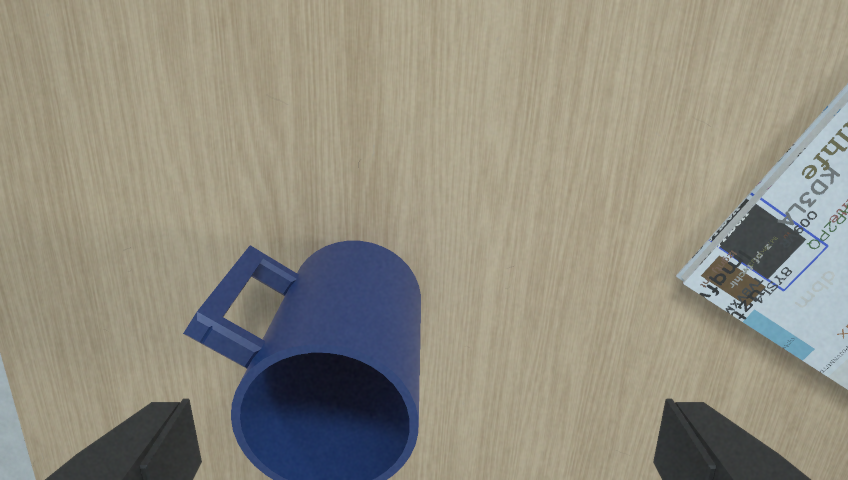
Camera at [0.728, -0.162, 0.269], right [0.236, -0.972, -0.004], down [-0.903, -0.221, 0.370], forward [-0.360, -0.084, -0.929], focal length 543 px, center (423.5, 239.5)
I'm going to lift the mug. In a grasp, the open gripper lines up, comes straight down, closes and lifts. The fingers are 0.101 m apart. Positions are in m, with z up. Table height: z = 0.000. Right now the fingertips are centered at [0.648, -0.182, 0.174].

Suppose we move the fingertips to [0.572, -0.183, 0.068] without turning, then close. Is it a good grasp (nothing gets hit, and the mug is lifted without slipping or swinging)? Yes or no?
No
